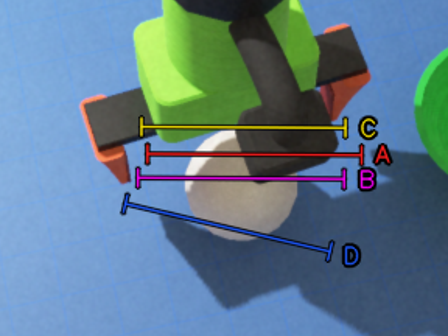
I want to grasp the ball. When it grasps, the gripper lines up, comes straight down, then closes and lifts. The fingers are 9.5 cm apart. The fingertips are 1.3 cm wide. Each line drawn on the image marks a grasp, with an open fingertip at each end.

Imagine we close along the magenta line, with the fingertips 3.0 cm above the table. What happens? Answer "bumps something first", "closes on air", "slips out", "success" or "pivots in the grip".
success
